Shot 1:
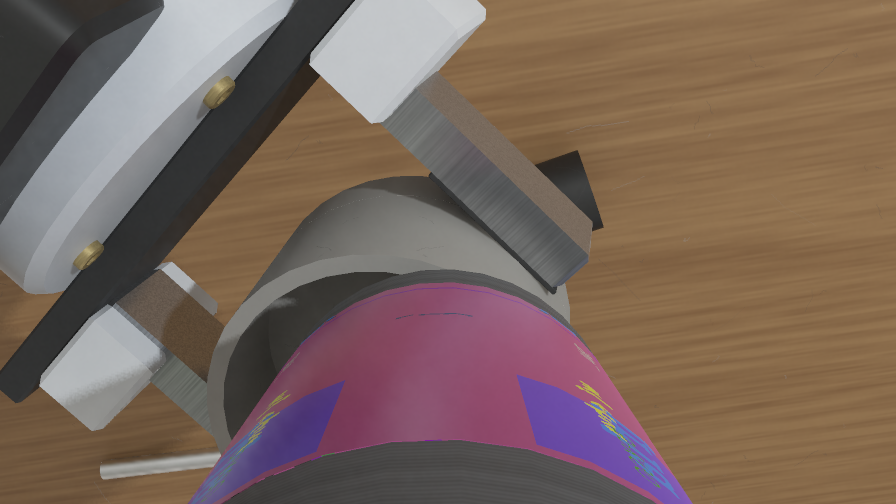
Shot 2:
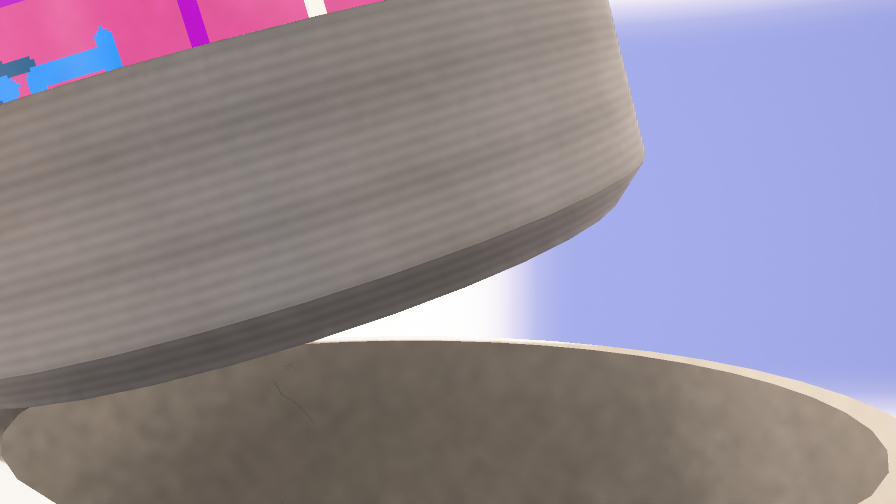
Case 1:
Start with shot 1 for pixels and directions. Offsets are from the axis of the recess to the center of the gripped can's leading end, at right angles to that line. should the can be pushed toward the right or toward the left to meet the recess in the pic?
toward the left
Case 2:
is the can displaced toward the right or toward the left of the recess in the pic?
toward the right
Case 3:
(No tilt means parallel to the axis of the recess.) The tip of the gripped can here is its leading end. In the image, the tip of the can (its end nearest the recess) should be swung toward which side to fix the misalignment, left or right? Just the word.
right
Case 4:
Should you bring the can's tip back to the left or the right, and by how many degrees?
The right, 3°
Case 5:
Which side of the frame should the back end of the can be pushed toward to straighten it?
Left
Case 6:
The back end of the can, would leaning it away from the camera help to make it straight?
Yes
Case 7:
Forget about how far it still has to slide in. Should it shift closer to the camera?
No
